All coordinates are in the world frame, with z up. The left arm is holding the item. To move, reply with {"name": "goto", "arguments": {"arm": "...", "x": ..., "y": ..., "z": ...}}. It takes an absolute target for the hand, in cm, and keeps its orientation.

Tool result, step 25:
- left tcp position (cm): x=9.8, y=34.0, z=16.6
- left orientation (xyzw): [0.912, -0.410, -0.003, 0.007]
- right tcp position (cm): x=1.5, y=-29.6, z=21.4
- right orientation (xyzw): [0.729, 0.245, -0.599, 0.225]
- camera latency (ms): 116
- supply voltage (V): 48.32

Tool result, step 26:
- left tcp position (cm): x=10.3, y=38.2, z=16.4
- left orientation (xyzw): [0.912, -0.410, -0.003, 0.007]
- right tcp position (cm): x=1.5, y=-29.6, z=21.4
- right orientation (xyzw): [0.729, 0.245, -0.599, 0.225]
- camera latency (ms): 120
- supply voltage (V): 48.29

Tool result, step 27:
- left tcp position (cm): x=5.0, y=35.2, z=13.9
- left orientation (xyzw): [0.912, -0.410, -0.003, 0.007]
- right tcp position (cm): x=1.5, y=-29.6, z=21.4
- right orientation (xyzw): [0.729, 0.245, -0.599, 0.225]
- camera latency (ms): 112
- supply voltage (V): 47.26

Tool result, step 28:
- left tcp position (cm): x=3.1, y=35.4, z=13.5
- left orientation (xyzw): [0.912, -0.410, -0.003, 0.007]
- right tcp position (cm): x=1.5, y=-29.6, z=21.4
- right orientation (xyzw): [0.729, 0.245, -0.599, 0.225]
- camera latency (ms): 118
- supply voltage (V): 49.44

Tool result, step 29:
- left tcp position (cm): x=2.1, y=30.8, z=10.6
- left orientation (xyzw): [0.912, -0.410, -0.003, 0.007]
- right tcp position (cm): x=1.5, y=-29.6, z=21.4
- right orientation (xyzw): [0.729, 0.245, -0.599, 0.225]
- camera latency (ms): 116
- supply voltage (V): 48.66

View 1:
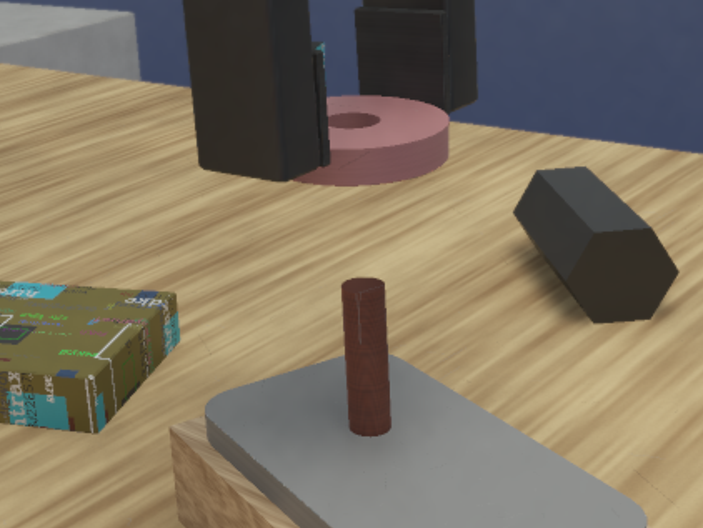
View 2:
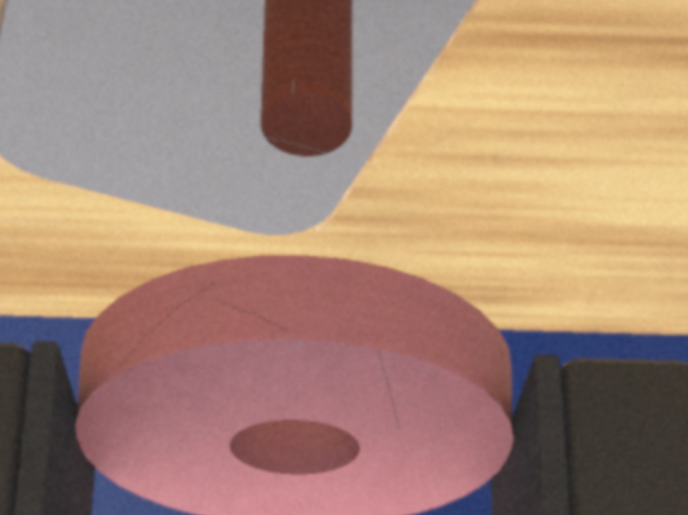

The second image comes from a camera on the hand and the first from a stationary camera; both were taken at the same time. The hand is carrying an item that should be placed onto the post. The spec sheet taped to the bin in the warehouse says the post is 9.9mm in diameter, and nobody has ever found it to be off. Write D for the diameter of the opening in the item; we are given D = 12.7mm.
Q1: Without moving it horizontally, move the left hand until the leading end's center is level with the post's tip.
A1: {"name": "goto", "arguments": {"arm": "left", "x": 2.1, "y": 30.8, "z": 7.5}}
